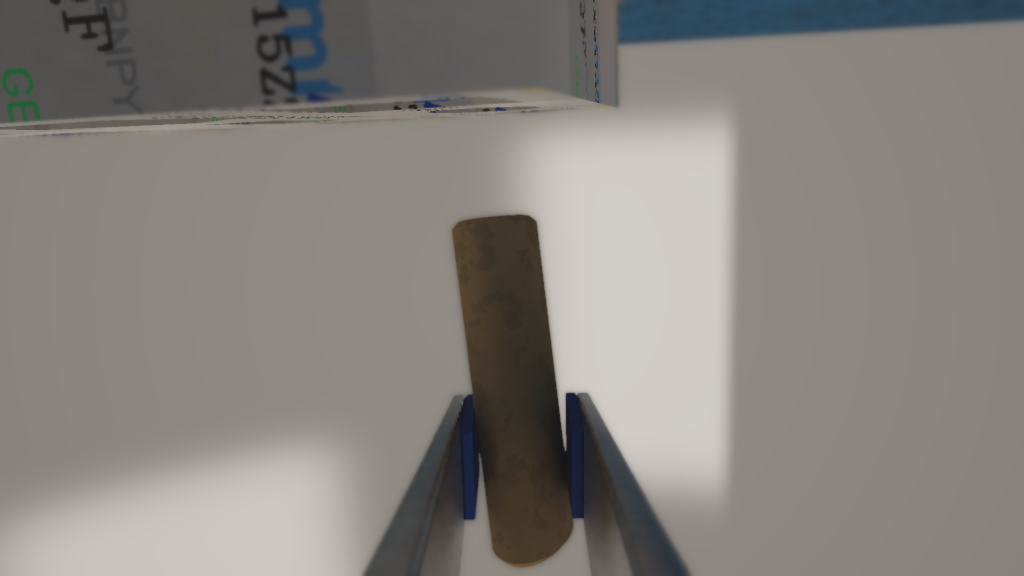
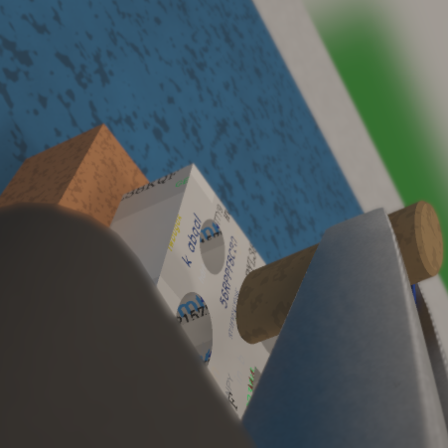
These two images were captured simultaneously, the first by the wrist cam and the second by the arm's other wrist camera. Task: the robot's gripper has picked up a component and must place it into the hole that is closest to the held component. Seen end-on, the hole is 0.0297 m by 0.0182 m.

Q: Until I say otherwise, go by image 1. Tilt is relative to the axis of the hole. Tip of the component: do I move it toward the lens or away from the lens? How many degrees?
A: Toward the lens, 10.3°
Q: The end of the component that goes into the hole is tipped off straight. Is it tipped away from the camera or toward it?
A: away
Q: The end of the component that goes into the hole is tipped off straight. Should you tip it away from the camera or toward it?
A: toward
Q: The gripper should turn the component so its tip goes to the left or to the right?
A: So the tip goes to the right.
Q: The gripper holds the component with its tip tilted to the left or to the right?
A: The tip is tilted to the left.
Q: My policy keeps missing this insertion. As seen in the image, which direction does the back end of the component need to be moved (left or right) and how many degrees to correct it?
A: Left, 3.9 degrees
